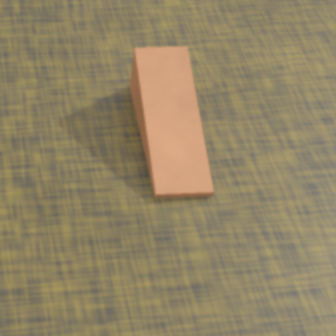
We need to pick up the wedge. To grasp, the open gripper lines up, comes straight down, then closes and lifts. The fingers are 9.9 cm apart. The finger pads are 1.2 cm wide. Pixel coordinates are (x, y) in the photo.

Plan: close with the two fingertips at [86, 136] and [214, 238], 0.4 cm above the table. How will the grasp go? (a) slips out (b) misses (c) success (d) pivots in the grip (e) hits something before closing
a
